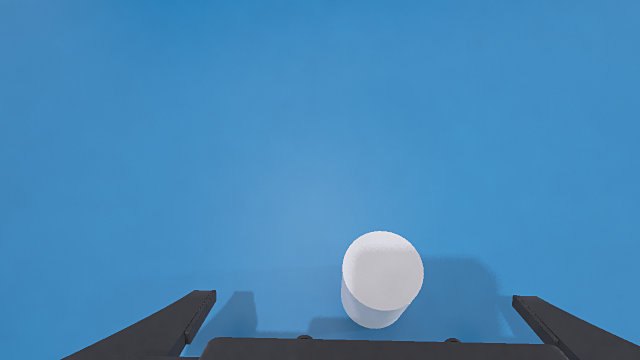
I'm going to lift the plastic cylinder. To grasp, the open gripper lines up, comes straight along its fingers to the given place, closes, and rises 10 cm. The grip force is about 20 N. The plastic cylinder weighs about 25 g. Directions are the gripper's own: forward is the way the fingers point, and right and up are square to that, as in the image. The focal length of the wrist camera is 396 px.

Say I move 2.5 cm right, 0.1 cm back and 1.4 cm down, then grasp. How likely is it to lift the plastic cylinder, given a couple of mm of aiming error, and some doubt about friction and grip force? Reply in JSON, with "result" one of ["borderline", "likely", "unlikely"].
{"result": "unlikely"}

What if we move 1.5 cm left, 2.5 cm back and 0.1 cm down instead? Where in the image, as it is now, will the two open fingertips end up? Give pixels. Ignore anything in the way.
(144, 336) and (495, 344)

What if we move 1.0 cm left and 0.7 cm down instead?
(190, 311) and (481, 316)

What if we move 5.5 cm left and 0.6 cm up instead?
(71, 276) and (359, 281)

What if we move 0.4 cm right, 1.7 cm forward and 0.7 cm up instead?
(237, 259) and (504, 262)

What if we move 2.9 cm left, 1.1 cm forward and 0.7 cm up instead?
(152, 264) and (426, 268)

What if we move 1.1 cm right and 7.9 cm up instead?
(237, 78) and (569, 76)
